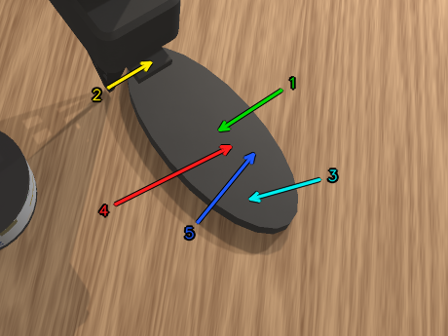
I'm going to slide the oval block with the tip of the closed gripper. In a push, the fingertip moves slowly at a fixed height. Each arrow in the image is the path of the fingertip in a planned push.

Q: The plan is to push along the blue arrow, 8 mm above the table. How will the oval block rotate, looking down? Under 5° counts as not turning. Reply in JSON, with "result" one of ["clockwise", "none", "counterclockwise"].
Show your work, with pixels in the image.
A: The push goes from [197, 222] to [253, 154].
In the image, it goes mostly up.
The center of mass is at [208, 136].
The push's line passes right of the center of mass.
Pushing up, right of the center of mass, turns it counterclockwise.
Answer: {"result": "counterclockwise"}
